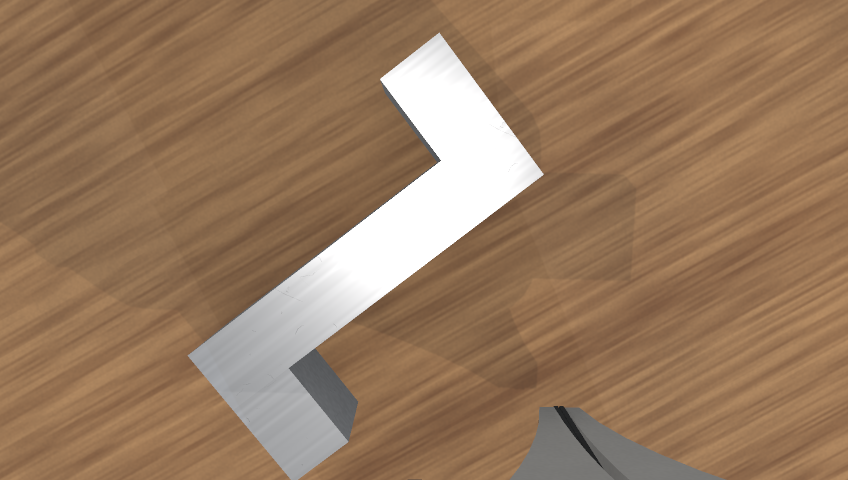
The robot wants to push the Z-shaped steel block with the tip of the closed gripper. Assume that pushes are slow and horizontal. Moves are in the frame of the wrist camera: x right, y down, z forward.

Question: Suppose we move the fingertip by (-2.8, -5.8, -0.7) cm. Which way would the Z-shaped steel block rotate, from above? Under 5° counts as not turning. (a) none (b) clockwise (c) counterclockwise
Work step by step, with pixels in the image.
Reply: The push goes from (557, 418) to (430, 152).
In the image, it goes mostly up.
The center of mass is at (367, 258).
The push's line passes right of the center of mass.
Pushing up, right of the center of mass, turns it counterclockwise.
Answer: c
